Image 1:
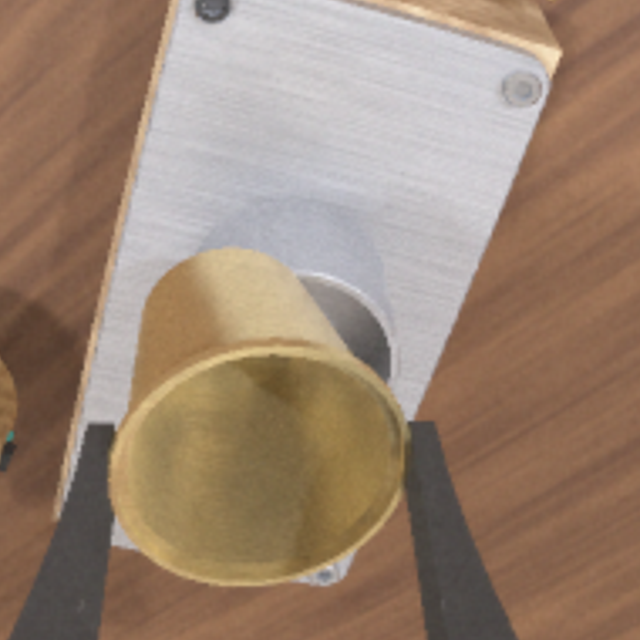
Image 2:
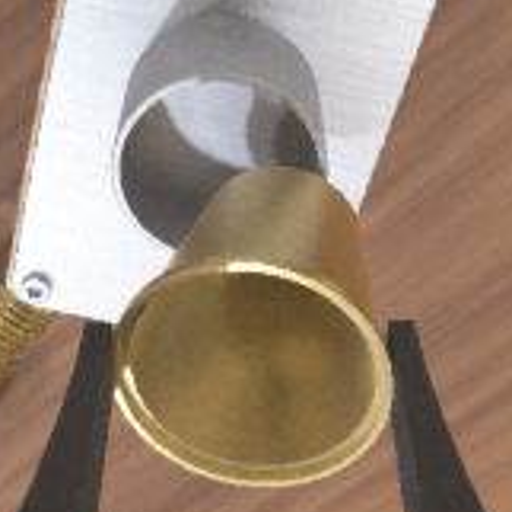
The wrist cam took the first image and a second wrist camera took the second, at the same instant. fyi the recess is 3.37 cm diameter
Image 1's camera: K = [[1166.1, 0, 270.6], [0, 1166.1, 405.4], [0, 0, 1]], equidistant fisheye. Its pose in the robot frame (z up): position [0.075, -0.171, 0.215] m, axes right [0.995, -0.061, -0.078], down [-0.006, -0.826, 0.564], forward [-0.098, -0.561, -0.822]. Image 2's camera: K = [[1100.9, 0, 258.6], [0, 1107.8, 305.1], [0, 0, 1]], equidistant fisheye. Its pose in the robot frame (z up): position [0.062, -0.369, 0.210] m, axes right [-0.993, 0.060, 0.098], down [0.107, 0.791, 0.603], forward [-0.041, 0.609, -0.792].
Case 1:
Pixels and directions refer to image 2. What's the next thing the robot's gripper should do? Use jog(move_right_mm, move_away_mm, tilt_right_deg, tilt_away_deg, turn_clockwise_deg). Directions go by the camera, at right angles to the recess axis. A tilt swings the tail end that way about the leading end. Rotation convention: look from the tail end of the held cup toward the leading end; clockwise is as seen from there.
jog(-10.4, -10.5, 8, 0, 0)
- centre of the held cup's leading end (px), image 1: [225, 323]
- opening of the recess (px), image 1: [290, 367]
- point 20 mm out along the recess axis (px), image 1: [293, 440]
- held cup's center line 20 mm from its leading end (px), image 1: [243, 395]
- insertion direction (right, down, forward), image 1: [-0.01, -0.59, 0.81]
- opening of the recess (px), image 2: [219, 174]
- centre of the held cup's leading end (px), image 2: [281, 237]
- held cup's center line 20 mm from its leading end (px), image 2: [266, 306]
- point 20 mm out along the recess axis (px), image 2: [216, 239]
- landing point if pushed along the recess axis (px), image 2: [281, 227]
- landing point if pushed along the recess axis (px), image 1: [226, 313]
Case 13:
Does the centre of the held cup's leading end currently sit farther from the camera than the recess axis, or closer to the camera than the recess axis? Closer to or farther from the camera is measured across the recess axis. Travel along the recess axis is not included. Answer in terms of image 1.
closer
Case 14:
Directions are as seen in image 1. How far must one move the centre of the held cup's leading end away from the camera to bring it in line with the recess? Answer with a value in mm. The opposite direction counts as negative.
10.5
